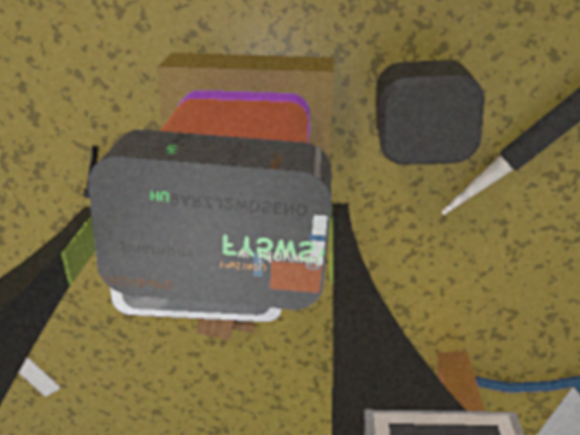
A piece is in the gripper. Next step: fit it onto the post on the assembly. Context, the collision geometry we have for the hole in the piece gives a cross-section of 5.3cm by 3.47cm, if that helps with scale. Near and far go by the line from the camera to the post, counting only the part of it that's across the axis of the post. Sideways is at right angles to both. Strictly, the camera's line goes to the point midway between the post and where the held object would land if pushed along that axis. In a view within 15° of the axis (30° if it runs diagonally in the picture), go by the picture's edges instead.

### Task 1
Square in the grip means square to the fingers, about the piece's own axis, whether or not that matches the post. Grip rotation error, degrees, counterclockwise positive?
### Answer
-6°
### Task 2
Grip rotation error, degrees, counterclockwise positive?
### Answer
-6°
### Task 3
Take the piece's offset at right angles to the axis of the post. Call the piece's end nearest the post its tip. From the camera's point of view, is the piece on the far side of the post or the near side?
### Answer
The near side
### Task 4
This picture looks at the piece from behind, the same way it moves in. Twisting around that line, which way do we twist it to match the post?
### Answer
Counterclockwise.
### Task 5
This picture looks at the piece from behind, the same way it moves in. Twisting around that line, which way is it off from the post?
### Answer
Clockwise.
